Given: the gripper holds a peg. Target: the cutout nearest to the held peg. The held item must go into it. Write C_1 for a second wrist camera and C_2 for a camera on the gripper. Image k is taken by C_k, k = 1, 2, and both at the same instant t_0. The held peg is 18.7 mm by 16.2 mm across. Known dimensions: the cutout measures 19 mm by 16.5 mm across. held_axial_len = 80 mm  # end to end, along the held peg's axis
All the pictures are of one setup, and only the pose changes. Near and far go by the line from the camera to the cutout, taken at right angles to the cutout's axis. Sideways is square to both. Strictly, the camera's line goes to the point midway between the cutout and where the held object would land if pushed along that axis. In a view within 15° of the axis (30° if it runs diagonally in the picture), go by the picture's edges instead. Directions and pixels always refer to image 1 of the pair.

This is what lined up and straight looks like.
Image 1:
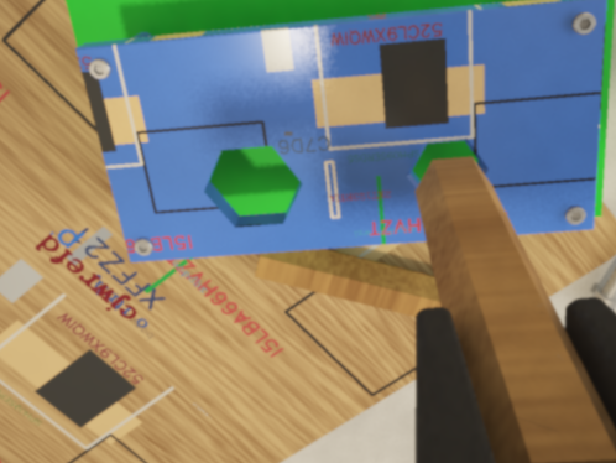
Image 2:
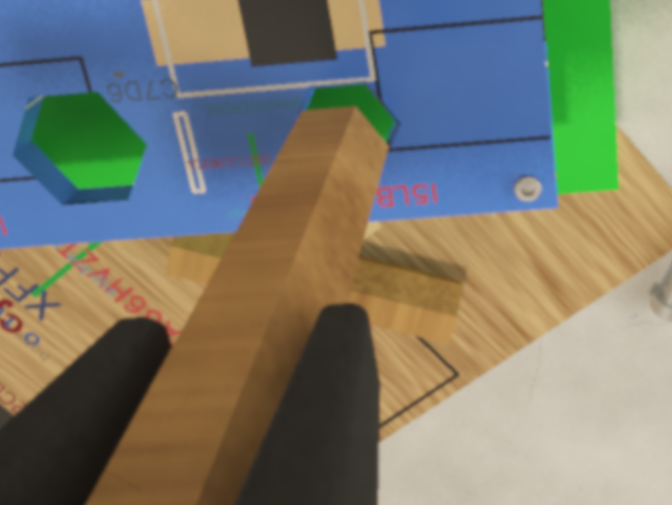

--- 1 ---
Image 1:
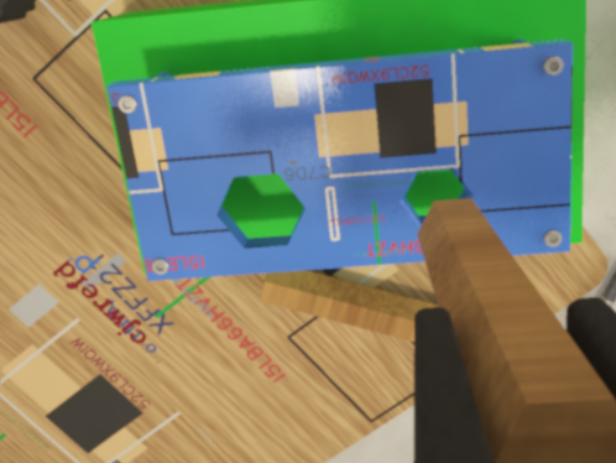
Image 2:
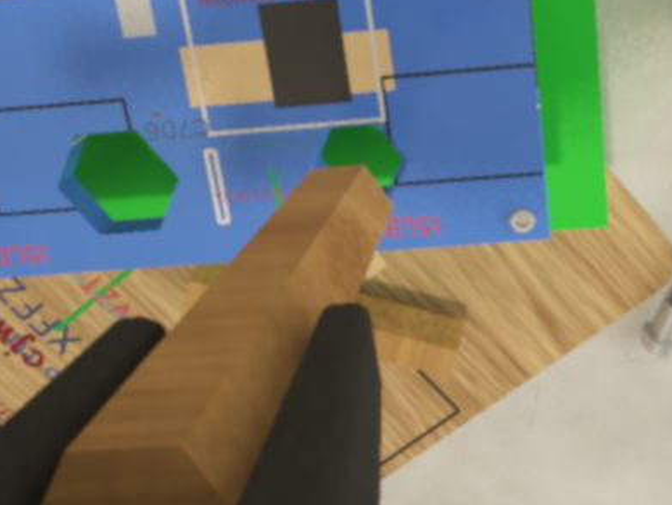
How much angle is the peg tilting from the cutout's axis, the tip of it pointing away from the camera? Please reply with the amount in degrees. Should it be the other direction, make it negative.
8

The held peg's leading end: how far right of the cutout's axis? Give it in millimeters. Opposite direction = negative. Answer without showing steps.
1.8

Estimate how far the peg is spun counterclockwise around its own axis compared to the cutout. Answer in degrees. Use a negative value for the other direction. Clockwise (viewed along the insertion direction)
0

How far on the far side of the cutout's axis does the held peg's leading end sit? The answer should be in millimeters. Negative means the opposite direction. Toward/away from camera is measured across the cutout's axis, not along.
-0.9
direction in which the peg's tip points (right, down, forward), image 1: [0.05, -0.12, 0.99]

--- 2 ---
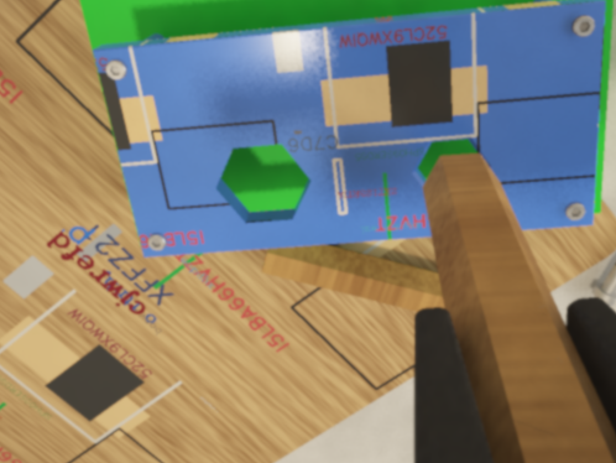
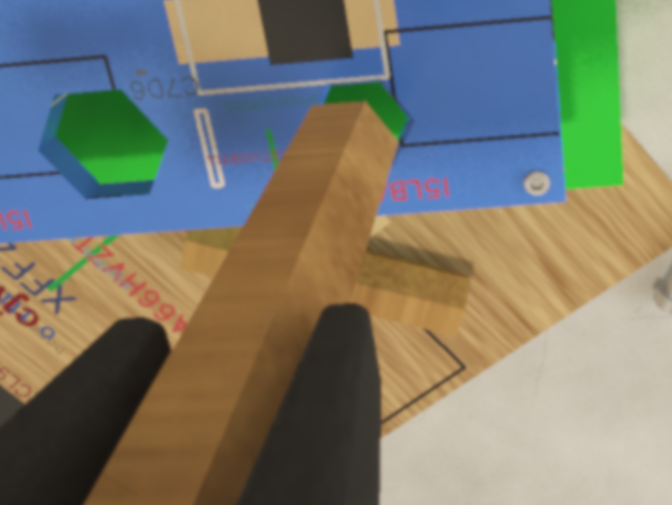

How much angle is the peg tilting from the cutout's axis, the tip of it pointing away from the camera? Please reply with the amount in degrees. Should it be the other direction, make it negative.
0

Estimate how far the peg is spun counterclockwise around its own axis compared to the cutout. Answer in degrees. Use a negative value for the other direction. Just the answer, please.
0

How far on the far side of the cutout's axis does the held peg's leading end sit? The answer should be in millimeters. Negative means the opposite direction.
-2.5
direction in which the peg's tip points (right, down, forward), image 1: [0.06, -0.35, 0.93]

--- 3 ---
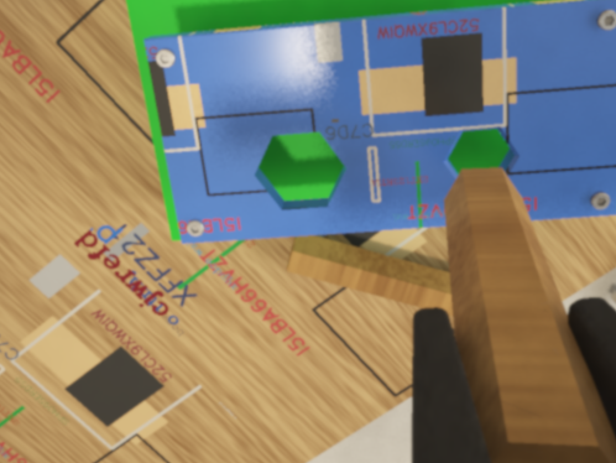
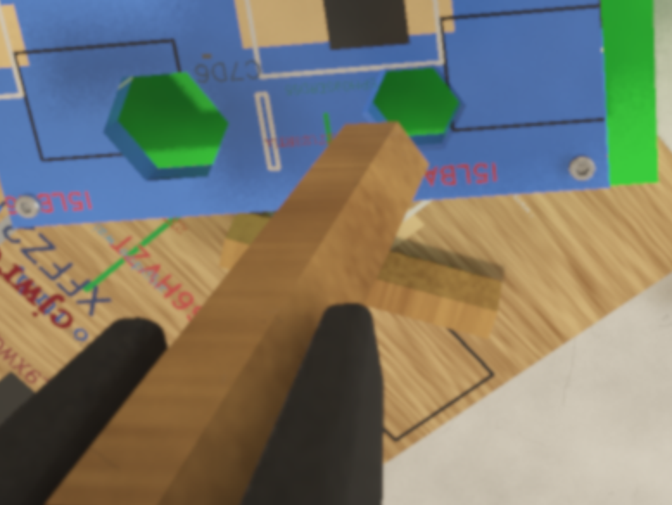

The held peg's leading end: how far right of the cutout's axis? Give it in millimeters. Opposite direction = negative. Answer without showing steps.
-4.8

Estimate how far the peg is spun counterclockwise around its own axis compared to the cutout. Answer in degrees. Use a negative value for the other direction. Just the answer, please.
0
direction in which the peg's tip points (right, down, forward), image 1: [0.15, -0.28, 0.95]

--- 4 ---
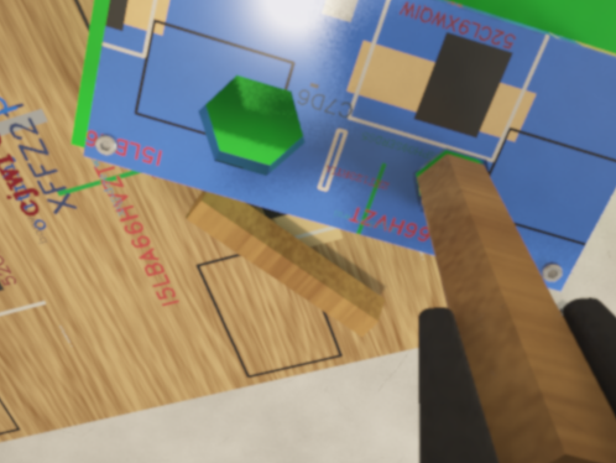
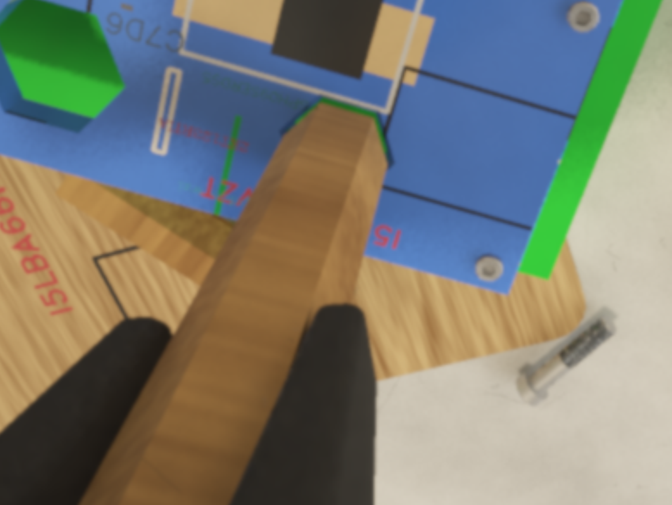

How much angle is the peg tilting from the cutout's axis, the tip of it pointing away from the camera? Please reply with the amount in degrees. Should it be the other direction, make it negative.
0

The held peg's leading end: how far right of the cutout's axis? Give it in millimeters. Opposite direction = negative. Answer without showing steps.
-0.1

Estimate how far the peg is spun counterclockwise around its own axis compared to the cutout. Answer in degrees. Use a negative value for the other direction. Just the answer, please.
0

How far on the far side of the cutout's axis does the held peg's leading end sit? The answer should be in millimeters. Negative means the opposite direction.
0.1
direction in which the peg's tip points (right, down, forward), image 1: [0.03, -0.34, 0.94]

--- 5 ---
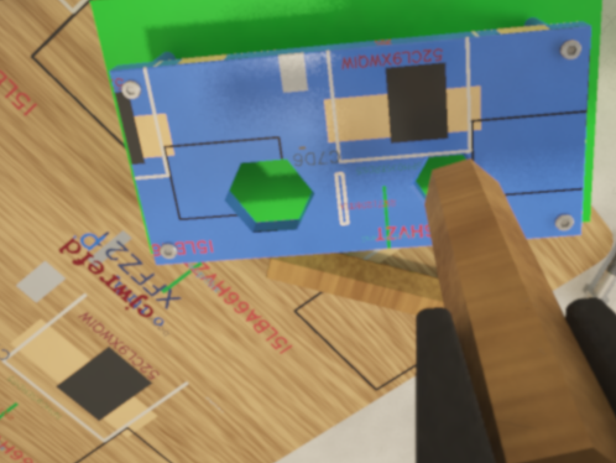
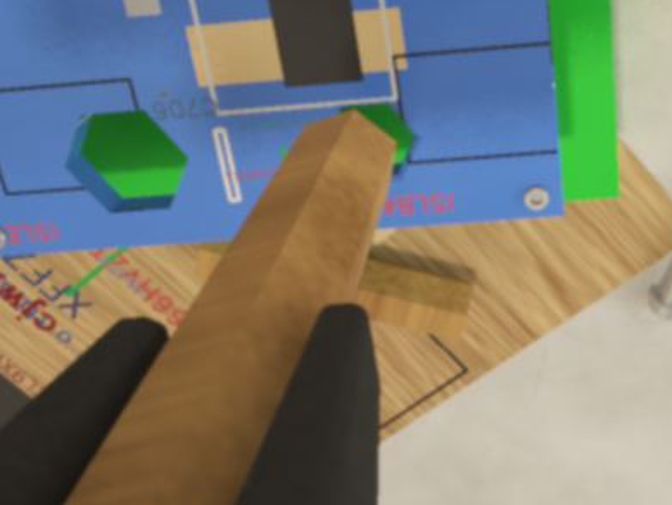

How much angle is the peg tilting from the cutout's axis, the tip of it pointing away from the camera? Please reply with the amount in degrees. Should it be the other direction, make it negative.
2

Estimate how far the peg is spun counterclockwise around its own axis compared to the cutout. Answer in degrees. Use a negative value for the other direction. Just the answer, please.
15

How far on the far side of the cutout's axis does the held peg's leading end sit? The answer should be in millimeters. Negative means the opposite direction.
-7.4
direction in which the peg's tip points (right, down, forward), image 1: [0.06, -0.31, 0.95]
